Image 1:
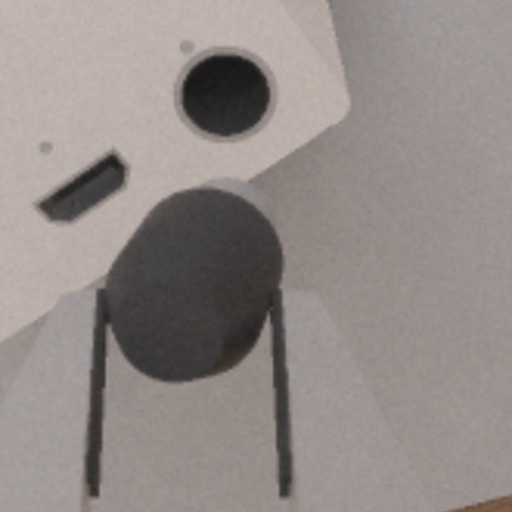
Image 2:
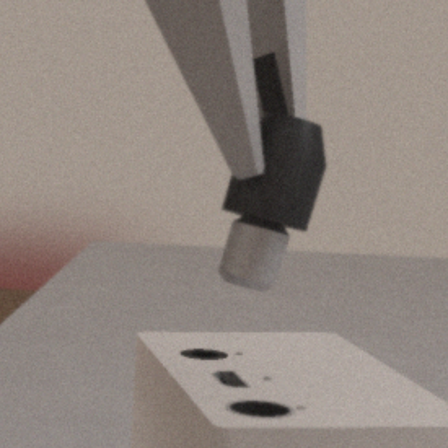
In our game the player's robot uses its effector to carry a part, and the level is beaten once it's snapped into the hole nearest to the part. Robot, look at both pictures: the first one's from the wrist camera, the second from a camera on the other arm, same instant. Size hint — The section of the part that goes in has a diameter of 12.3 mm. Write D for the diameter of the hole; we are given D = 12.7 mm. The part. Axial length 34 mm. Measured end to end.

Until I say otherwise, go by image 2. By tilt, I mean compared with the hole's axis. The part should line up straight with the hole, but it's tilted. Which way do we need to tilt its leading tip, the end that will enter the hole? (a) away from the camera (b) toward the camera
a
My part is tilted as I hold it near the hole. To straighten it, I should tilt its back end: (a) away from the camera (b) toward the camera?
b
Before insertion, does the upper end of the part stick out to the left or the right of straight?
right
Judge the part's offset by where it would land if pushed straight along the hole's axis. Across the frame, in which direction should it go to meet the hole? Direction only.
right
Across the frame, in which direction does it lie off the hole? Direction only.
left
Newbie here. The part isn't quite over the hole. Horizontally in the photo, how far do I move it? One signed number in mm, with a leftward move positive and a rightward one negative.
-5 mm
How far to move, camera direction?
2 mm toward the camera.
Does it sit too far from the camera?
Yes.
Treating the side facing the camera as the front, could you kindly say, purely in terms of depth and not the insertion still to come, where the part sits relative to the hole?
Behind it
